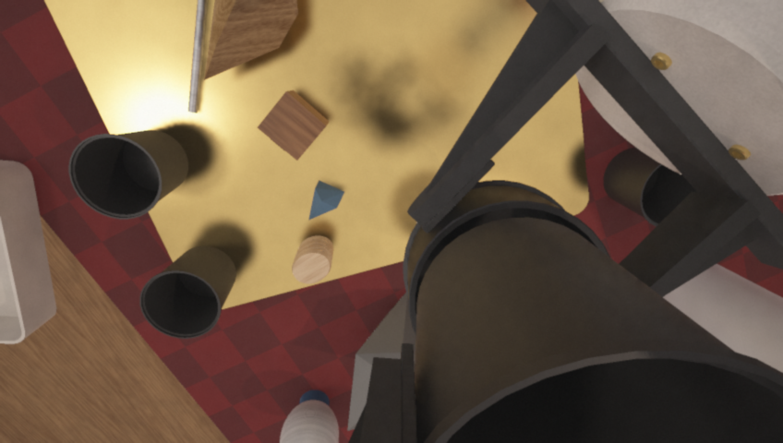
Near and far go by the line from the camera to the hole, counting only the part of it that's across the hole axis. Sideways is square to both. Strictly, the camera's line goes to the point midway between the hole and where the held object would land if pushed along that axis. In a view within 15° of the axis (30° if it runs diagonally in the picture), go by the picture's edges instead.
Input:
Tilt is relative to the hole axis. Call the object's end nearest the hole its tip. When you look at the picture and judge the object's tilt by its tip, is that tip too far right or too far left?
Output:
The tip is too far right.
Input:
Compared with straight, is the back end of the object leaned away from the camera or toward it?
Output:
Away from the camera
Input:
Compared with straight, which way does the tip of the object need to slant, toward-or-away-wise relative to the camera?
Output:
Away from the camera
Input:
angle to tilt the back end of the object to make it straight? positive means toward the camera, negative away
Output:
+4°
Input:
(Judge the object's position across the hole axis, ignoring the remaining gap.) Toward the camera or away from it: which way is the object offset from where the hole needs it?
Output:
Toward
